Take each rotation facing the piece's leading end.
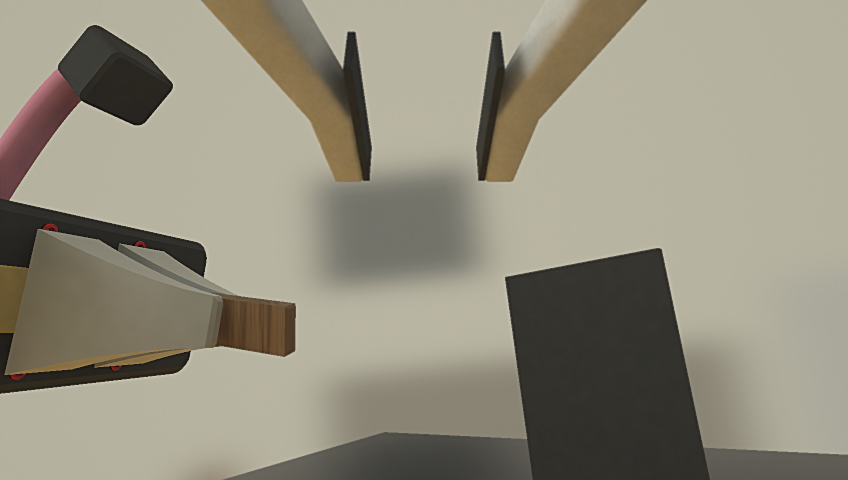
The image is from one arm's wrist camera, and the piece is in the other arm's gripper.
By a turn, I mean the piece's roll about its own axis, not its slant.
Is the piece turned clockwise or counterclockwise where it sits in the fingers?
Counterclockwise
